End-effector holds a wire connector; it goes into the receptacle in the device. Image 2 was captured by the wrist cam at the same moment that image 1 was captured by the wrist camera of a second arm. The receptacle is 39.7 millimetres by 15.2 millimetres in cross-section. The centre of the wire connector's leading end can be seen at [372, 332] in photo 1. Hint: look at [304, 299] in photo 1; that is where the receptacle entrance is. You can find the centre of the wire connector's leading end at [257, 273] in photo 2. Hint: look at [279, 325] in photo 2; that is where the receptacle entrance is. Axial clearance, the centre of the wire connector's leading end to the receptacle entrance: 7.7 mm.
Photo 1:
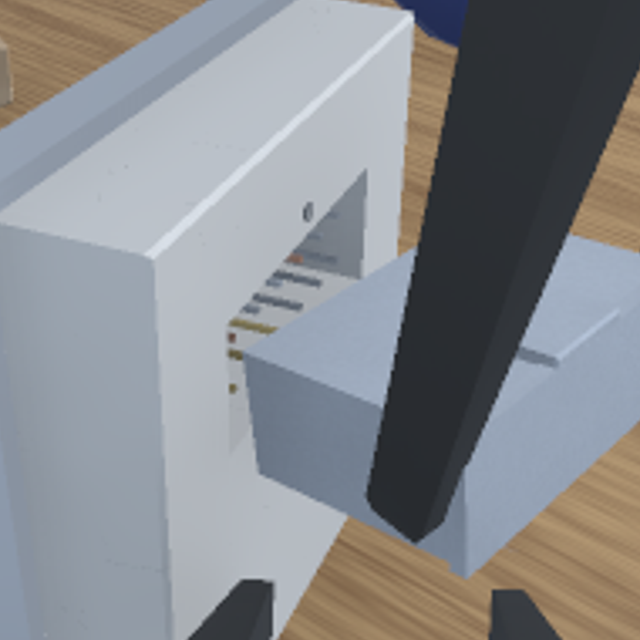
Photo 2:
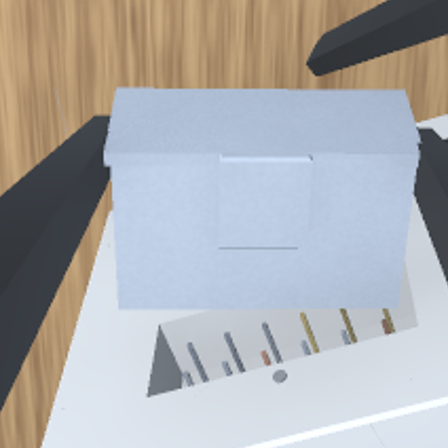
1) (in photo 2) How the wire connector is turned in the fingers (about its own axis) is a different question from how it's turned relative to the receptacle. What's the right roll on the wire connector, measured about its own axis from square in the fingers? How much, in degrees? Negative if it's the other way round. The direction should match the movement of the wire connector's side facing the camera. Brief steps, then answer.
Across its leading end, its midline runs from [123, 274] to [389, 273]
Square in the fingers, that would run from [124, 268] to [390, 278]
So it's rolled about 3° right
So: 3
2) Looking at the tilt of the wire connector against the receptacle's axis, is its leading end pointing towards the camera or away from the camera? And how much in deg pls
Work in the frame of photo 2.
away, 11°
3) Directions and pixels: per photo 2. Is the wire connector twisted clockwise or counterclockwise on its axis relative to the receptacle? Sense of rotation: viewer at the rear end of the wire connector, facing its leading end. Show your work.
Across its leading end, its midline runs from [123, 274] to [389, 273]
Matched to the receptacle, that would run from [124, 271] to [390, 275]
So it's rolled about 2° counterclockwise
So: counterclockwise
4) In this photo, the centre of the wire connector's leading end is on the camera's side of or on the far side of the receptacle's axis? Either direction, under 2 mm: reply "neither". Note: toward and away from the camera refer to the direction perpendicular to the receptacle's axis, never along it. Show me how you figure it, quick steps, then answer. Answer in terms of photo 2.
Photo 2: leading end at [257, 273], receptacle at [279, 325]
Photo 1: leading end at [372, 332], receptacle at [304, 299]
Let g be the gap along the axis, d the offset away from photo 2's camera, and s the offset to the right in photo 2
s ≈ -0.1 mm
In photo 2 it looks 7.8 mm out along the axis: 0.79 g + 0.62 d = 7.8
In photo 1 it looks 1.9 mm across the axis (down is positive): 0.69 d + 0.72 s = 1.9
Solving: g = 7.6 mm, d = 2.9 mm
So: far side
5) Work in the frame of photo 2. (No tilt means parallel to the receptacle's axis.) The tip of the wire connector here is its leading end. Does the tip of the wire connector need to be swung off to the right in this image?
Yes.
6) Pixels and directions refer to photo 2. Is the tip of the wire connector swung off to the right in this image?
No.
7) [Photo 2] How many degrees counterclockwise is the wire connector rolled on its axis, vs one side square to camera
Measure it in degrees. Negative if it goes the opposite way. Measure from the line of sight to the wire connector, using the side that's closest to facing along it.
3
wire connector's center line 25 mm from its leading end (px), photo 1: [568, 402]
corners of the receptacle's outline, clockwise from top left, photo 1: [368, 165], [361, 280], [229, 456], [227, 324]
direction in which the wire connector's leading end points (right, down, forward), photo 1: [-0.78, -0.32, 0.53]
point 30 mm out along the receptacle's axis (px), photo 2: [210, 155]
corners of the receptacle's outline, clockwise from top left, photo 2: [159, 323], [404, 257], [418, 326], [146, 397]
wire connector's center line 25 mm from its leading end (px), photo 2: [263, 132]
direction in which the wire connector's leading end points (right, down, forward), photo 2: [-0.04, 0.89, 0.46]
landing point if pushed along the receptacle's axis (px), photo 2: [274, 313]
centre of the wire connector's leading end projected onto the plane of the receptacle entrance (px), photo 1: [306, 317]
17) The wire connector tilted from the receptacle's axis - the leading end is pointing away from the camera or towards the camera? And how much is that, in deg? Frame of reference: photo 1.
away, 21°
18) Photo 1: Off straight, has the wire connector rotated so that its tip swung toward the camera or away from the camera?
Away from the camera
